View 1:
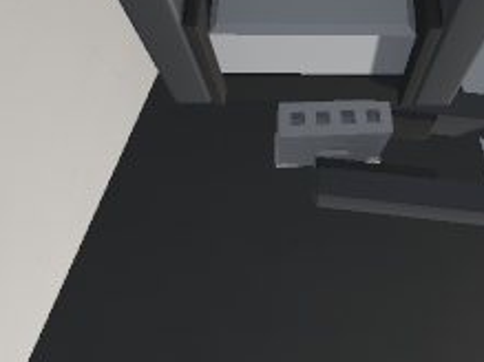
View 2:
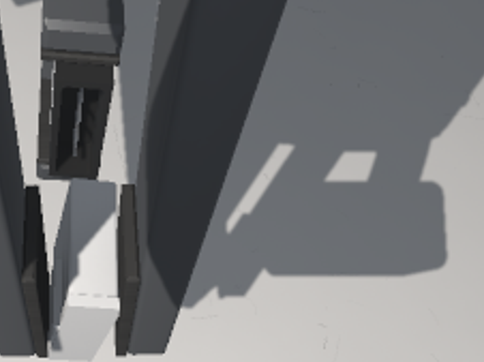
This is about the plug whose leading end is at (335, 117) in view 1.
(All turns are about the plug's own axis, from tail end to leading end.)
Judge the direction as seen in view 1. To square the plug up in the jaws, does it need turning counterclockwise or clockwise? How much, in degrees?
Clockwise, 10°
